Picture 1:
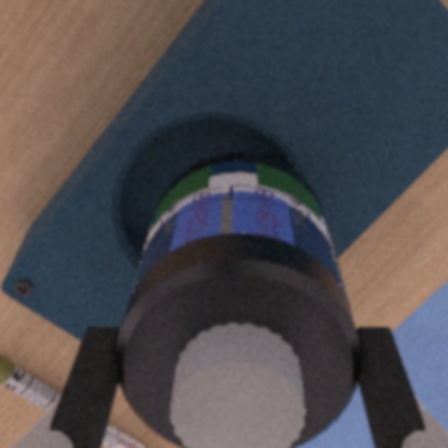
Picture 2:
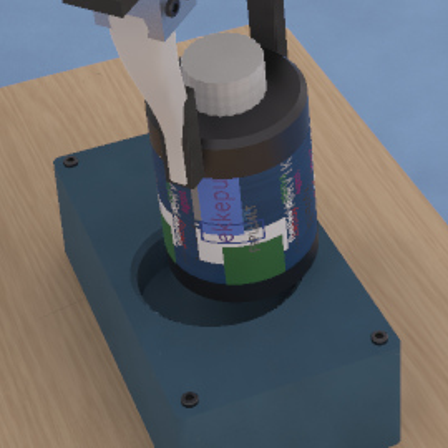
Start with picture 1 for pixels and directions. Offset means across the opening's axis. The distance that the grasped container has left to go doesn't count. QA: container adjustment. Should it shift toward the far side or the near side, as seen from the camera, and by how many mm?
Near side, 6.5 mm

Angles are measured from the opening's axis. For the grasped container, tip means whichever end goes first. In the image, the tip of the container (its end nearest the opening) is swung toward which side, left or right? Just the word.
right

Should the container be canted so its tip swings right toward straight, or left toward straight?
Left

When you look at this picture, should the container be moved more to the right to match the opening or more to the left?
left

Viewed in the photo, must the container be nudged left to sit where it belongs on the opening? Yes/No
Yes

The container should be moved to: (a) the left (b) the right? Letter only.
a
